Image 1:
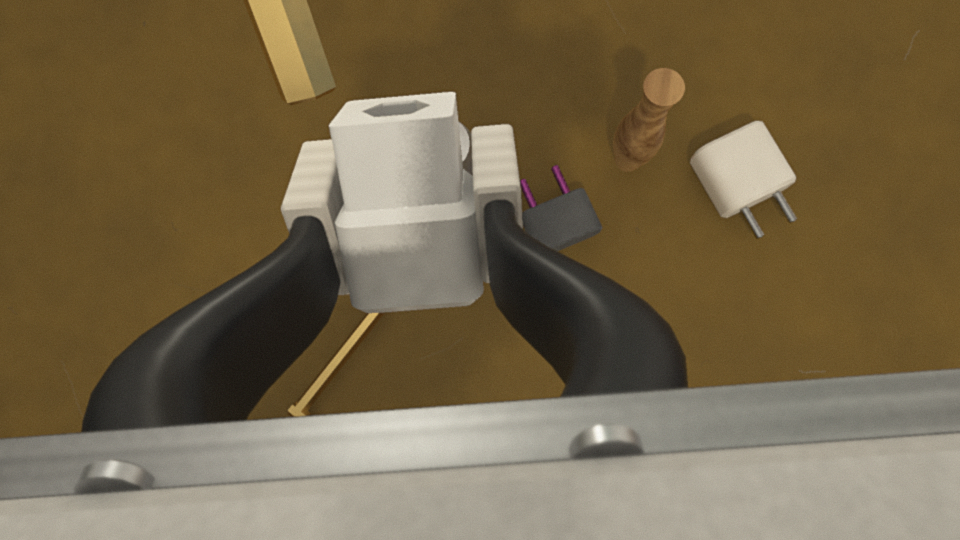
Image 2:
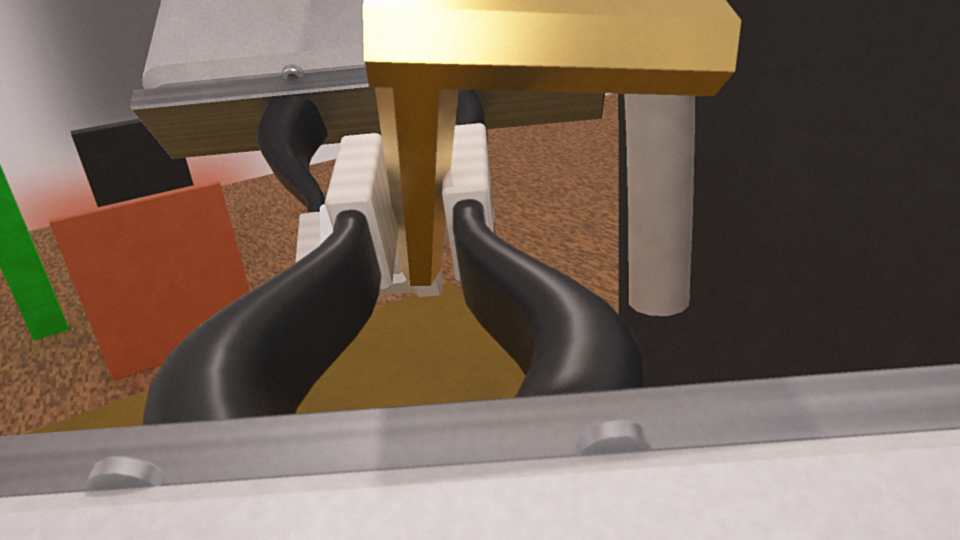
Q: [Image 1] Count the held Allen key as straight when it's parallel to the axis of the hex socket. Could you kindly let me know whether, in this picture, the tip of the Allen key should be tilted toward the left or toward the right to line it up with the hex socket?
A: The tip should be tilted toward the left.
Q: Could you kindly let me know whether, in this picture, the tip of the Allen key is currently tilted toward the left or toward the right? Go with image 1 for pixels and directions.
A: The tip is tilted toward the right.
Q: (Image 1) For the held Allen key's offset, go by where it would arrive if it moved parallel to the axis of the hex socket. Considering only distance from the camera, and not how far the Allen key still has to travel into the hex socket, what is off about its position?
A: It is too far from the camera
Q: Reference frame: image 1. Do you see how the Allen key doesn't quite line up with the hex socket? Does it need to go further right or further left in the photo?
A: It needs to go further right.
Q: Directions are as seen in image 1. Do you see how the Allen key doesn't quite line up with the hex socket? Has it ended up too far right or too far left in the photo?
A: It's ended up too far left.
